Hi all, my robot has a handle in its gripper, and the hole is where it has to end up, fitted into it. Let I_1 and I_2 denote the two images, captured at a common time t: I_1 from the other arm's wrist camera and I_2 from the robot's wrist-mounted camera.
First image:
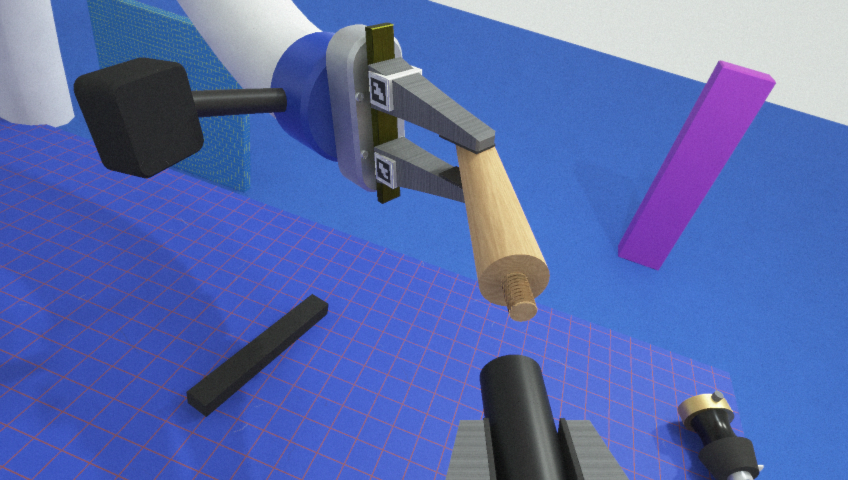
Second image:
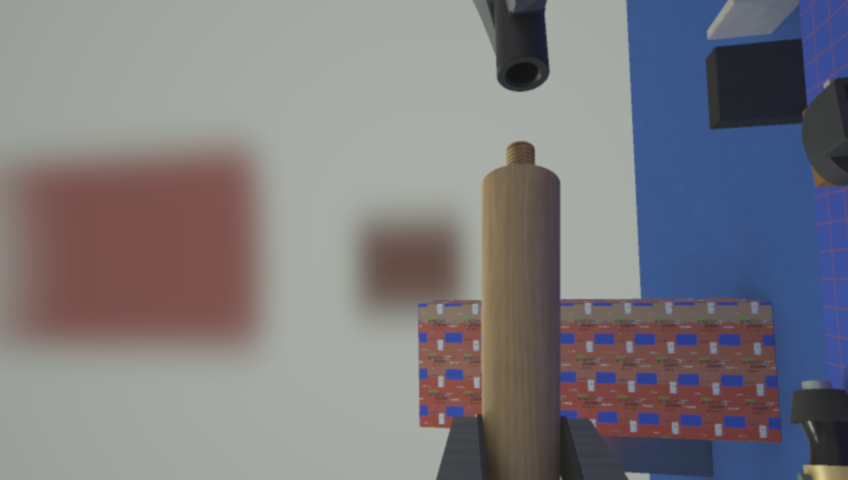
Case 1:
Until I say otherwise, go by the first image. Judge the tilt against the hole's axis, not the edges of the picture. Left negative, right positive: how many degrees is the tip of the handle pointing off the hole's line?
2°
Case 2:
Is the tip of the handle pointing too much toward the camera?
No
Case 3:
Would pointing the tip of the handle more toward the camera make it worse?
No
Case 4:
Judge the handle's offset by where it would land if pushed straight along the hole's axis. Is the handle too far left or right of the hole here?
right
